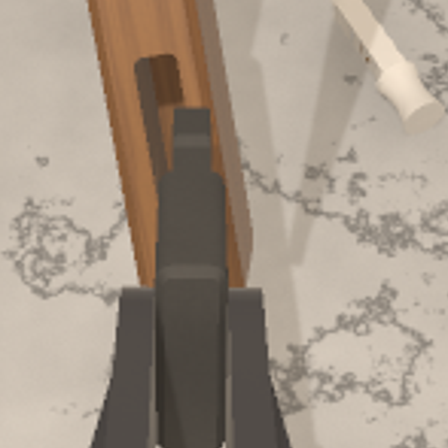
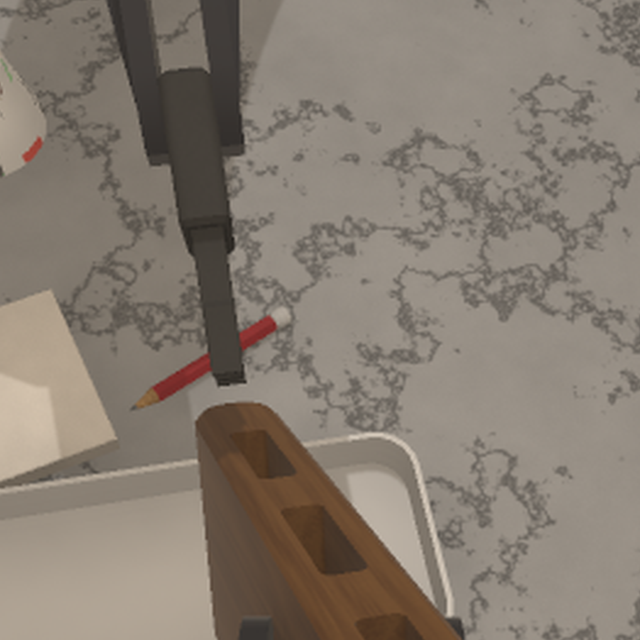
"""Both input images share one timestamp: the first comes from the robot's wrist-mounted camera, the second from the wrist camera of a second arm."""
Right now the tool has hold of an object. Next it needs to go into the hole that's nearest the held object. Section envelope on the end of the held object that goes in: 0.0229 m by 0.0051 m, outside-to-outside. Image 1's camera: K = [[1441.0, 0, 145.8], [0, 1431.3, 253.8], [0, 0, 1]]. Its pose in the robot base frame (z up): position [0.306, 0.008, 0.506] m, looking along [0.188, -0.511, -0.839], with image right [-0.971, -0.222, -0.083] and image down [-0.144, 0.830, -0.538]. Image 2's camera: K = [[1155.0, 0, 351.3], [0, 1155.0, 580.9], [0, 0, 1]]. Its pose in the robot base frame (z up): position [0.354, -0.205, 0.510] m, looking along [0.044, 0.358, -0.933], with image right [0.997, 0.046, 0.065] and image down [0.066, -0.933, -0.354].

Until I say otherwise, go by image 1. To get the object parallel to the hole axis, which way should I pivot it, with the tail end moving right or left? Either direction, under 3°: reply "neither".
left
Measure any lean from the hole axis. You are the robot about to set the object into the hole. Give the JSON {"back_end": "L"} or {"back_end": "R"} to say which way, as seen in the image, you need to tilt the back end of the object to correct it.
{"back_end": "L"}
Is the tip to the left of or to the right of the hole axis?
right
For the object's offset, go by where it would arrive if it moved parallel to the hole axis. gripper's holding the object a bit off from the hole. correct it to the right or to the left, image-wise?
to the left
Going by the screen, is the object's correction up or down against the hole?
The correction is up on the screen.
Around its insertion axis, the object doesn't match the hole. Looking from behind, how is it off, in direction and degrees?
Clockwise by 10.8°
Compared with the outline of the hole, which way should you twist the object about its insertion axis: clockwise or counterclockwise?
Twist it counterclockwise.
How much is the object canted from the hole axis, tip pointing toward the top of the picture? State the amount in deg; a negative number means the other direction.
21.5
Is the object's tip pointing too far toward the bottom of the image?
No
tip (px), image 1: (191, 173)
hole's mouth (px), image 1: (168, 136)
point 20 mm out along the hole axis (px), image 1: (155, 153)
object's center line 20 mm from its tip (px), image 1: (191, 249)
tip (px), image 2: (230, 379)
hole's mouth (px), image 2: (262, 453)
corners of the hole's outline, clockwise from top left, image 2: (228, 433), (264, 428), (299, 474), (259, 480)
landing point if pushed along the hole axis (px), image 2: (235, 447)
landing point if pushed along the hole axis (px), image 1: (197, 162)
